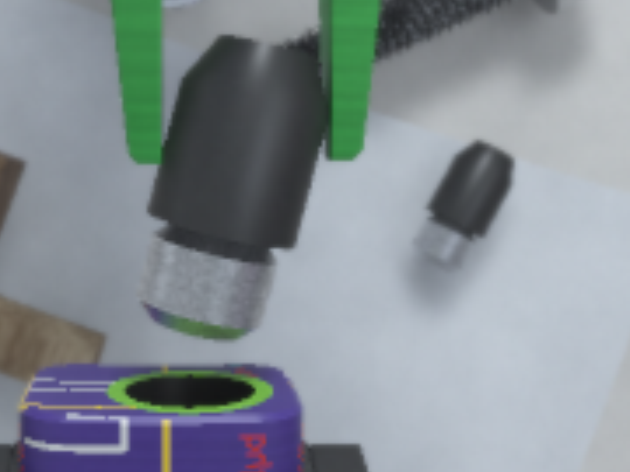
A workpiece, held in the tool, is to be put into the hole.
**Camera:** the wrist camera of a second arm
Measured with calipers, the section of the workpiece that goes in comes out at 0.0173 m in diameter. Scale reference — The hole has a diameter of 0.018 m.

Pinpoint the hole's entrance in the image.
(190, 390)

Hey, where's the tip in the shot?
(194, 327)

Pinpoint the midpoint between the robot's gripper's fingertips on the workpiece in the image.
(244, 162)

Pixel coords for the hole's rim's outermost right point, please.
(255, 390)

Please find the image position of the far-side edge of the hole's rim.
(190, 374)

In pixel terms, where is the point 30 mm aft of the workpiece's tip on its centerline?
(250, 115)

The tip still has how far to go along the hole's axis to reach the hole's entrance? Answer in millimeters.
10.3 mm

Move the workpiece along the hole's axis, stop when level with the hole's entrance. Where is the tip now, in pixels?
(194, 398)

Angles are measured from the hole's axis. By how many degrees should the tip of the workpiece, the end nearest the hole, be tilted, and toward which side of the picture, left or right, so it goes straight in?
14.4° to the right

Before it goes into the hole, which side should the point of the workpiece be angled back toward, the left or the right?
It should be angled back toward the right.

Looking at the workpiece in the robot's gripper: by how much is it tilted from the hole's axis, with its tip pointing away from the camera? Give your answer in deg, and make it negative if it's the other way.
-0.8

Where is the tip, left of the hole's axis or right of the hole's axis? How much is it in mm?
Right, 0.6 mm
